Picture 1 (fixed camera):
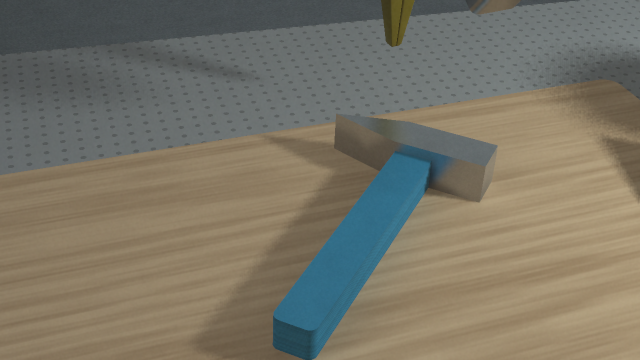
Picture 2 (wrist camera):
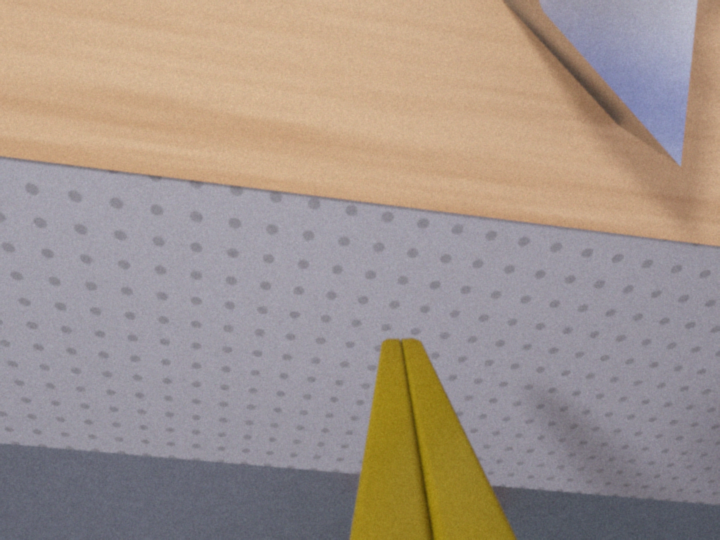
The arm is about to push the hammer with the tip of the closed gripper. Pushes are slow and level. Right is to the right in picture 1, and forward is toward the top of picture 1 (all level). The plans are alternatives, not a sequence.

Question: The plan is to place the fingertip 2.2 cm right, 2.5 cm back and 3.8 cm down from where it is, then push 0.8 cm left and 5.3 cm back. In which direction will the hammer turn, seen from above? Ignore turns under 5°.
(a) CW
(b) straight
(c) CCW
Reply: b

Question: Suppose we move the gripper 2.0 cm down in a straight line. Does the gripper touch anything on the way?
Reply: No

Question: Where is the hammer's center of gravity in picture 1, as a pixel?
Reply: [419, 163]
